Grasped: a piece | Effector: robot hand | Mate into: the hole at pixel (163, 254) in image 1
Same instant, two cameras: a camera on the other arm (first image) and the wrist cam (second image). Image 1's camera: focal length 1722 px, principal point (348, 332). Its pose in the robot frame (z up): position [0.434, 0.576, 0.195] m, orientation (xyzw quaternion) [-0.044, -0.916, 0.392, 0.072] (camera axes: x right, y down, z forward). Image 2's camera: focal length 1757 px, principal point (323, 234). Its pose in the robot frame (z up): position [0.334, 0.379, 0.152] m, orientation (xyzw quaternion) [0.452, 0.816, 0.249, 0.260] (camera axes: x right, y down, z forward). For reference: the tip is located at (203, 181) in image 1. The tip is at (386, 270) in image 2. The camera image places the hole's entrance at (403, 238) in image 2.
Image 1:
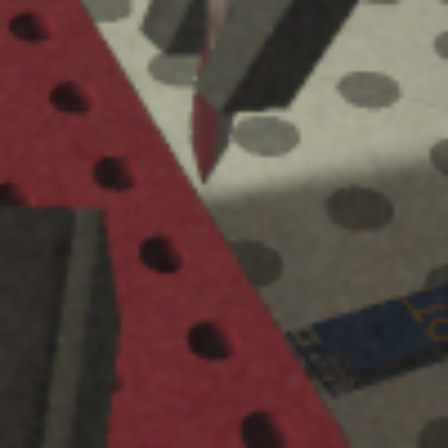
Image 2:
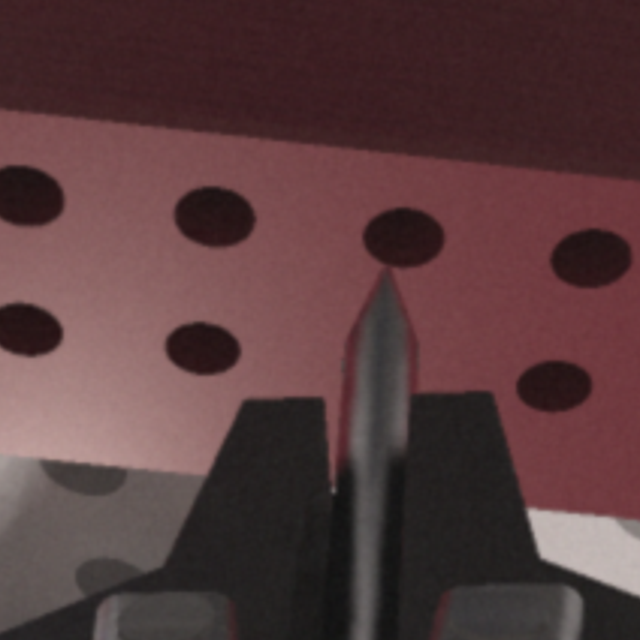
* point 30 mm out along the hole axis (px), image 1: (186, 84)
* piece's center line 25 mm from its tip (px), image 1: (224, 29)
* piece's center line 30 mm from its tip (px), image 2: (366, 613)
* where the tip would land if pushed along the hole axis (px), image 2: (388, 182)
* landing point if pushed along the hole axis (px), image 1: (195, 232)
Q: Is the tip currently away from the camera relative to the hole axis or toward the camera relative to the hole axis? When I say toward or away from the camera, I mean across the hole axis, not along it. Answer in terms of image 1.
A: away
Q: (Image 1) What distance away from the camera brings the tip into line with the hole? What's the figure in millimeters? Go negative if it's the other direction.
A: -4
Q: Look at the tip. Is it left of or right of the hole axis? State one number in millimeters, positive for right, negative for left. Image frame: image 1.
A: 4
